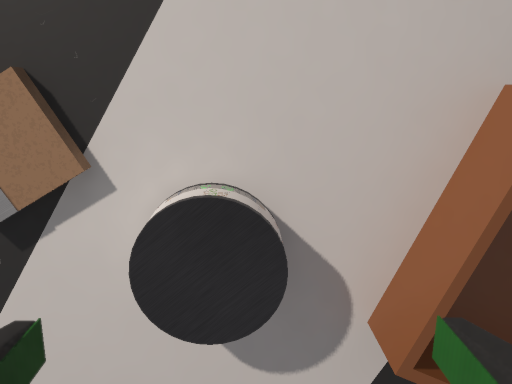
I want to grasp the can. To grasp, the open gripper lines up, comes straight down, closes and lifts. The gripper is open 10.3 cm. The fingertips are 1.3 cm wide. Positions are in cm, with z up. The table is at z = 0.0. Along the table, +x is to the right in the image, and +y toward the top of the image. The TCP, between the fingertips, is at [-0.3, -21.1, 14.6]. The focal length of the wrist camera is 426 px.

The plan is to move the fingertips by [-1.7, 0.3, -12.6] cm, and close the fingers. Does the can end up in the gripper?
No

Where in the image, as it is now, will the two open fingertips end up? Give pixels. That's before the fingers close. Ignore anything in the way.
[116, 203] and [304, 203]
